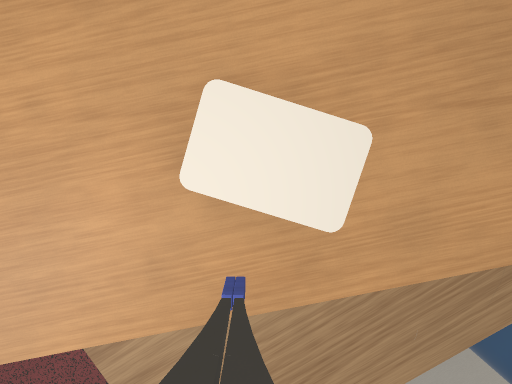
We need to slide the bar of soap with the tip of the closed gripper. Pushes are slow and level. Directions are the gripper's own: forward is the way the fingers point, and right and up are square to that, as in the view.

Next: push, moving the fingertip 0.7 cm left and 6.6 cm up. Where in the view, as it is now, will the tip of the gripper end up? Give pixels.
[223, 162]

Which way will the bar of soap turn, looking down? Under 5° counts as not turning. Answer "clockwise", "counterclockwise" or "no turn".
clockwise

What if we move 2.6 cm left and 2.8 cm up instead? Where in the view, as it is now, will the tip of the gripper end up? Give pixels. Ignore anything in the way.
[188, 232]

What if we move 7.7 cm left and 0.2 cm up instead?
[95, 278]

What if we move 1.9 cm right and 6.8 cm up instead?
[272, 159]

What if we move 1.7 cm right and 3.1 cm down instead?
[265, 337]

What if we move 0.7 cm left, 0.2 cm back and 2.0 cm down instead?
[222, 319]
